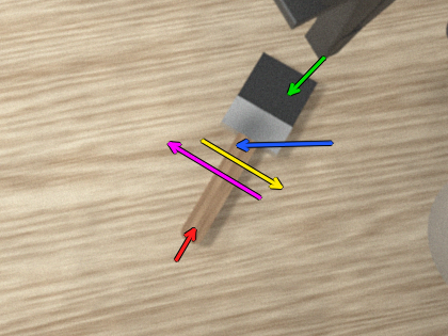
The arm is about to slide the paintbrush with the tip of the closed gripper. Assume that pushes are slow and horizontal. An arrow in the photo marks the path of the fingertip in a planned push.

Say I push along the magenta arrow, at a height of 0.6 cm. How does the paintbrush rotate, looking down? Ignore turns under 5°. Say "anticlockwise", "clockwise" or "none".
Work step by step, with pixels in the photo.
The push goes from (259, 197) to (170, 143).
In the photo, it goes mostly left.
The center of mass is at (250, 134).
The push's line passes below the center of mass.
Pushing left, below the center of mass, turns it clockwise.
Answer: clockwise
